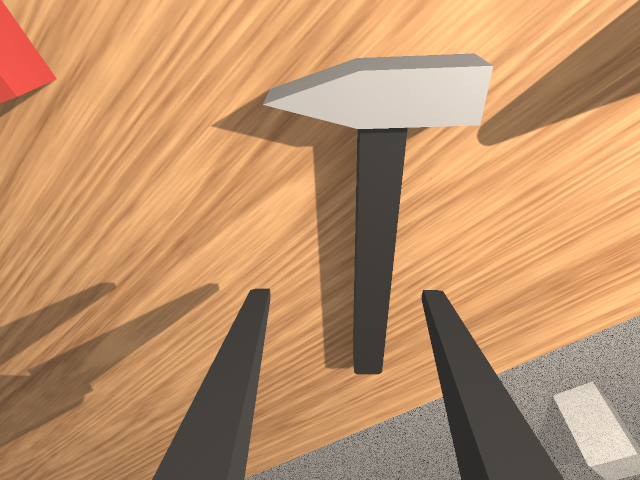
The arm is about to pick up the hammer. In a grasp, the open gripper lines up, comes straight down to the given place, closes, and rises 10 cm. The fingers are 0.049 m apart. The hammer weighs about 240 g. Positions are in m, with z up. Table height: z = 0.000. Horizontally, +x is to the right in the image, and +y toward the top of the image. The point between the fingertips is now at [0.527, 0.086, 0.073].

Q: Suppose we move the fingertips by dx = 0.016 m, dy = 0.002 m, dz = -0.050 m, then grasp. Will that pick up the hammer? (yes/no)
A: no
